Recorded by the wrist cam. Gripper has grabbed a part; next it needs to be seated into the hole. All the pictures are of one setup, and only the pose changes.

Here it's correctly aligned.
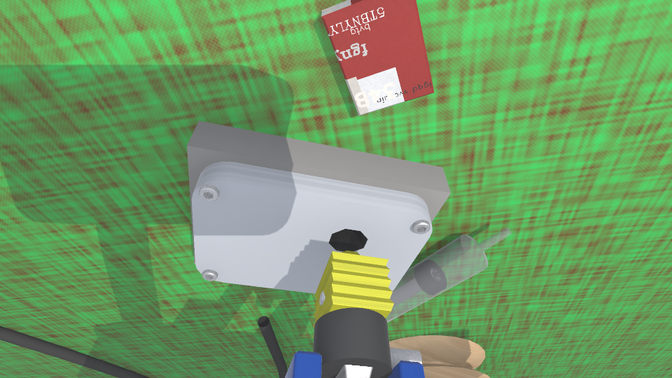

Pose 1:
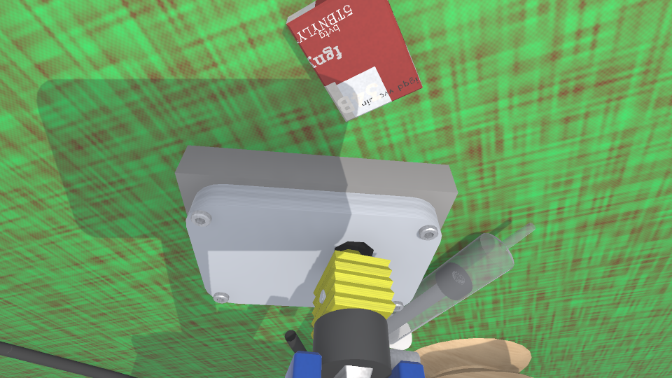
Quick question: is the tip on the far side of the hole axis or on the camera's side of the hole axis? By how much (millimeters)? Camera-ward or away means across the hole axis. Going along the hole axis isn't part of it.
1.5 mm to the far side
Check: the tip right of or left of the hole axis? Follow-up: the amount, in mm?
1.4 mm left
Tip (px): [349, 257]
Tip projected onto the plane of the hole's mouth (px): [349, 256]
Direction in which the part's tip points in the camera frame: [0.01, -0.72, 0.69]

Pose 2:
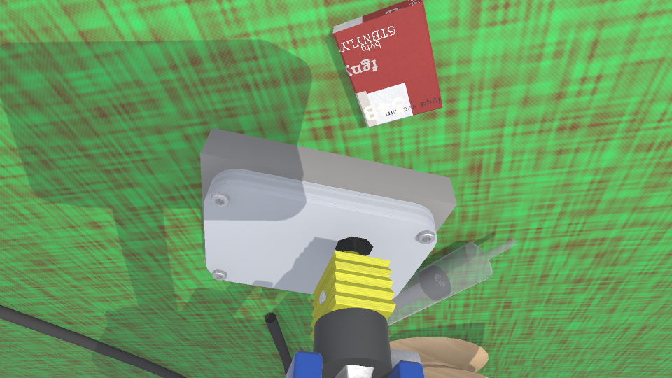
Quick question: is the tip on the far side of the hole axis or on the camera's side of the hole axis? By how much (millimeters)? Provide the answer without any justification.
4.3 mm to the camera's side
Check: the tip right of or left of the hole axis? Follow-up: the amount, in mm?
1.9 mm left
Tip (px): [348, 258]
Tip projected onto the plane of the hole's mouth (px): [348, 240]
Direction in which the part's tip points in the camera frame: [0.00, -0.70, 0.71]

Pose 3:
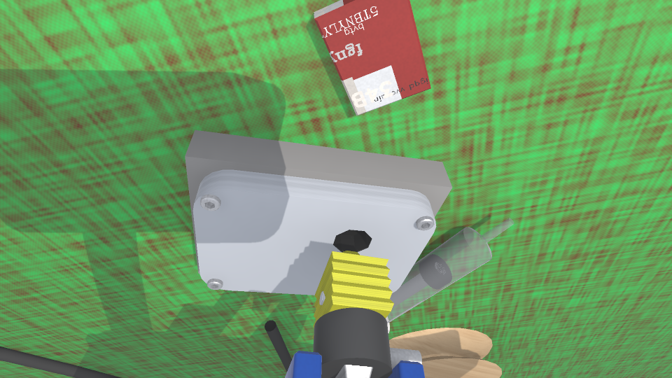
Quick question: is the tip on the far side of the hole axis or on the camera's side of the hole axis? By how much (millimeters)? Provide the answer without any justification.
0.0 mm
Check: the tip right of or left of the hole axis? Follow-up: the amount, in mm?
1.9 mm left
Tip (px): [348, 258]
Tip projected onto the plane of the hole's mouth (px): [347, 242]
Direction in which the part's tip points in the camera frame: [0.00, -0.70, 0.71]

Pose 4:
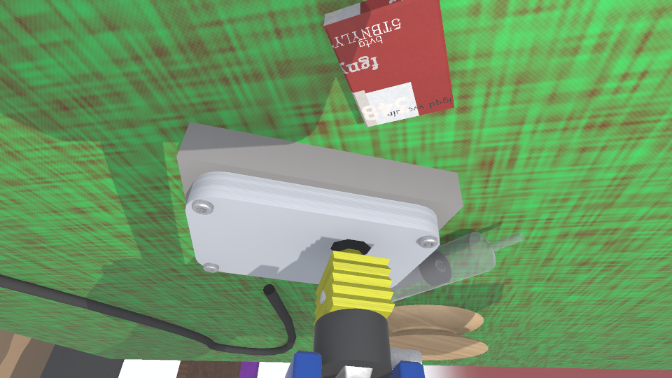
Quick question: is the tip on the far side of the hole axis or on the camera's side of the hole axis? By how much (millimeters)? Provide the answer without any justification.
0.6 mm to the far side
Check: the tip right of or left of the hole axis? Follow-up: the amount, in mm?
0.2 mm left
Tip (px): [349, 256]
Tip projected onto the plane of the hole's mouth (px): [349, 249]
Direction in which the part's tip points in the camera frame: [0.01, -0.73, 0.69]

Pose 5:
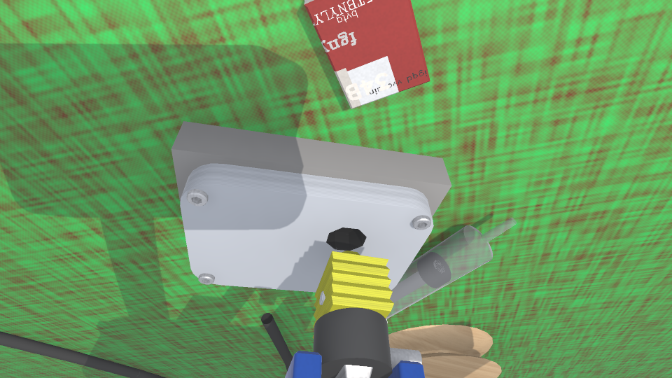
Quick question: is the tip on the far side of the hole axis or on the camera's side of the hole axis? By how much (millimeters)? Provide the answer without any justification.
4.1 mm to the far side
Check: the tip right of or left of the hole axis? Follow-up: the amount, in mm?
0.4 mm right
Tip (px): [348, 258]
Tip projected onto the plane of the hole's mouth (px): [347, 246]
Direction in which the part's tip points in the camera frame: [0.00, -0.70, 0.71]

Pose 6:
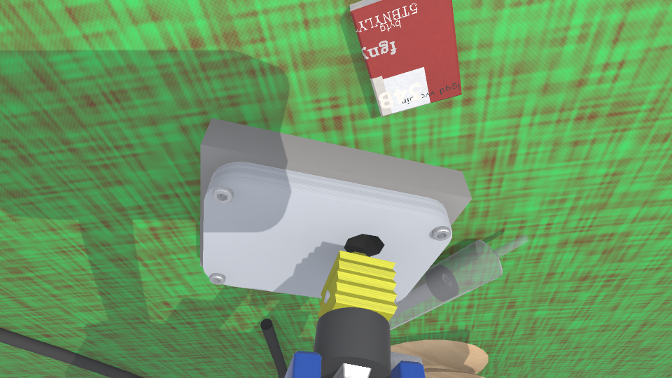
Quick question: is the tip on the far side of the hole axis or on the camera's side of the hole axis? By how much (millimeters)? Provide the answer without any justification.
2.8 mm to the far side
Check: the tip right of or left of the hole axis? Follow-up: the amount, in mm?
2.7 mm left
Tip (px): [356, 259]
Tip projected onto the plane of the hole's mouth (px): [356, 251]
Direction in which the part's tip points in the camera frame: [0.09, -0.69, 0.72]
